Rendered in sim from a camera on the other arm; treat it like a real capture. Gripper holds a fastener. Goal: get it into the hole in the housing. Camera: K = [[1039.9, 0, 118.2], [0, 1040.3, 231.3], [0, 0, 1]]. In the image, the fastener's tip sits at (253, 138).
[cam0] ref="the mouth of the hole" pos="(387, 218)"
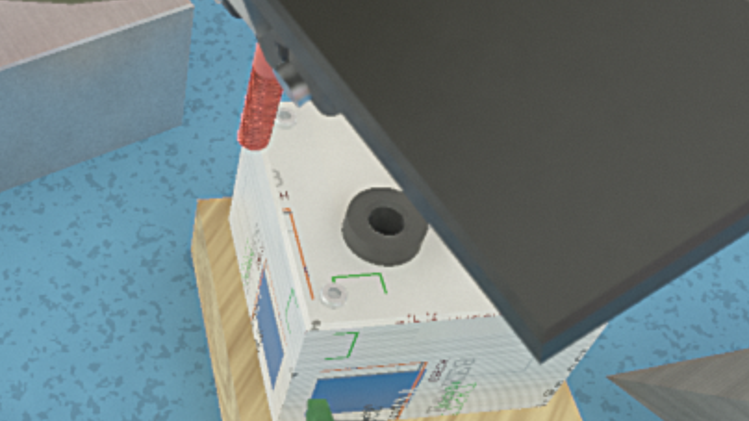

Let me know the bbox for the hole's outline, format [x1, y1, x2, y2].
[369, 203, 405, 232]
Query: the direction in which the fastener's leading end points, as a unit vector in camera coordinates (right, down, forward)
[-0.03, 0.53, 0.85]
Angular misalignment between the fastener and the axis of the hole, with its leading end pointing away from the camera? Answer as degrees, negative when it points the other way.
4.3
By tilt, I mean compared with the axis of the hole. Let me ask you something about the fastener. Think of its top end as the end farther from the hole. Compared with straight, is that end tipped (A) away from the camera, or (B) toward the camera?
B
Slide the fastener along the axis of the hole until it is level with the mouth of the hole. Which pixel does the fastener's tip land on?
(235, 232)
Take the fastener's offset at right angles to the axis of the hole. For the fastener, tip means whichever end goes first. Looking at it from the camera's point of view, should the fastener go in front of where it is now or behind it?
behind
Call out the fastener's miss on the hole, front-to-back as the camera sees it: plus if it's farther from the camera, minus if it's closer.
-11.6 mm
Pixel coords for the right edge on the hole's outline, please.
(405, 223)
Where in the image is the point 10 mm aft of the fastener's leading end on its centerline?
(263, 95)
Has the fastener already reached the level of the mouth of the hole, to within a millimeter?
No
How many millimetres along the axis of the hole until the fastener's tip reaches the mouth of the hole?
23.4 mm
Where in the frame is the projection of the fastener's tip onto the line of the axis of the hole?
(423, 124)
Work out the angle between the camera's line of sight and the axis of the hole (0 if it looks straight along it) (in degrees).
40.3°
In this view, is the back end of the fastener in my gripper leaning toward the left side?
No
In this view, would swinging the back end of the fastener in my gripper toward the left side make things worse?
No
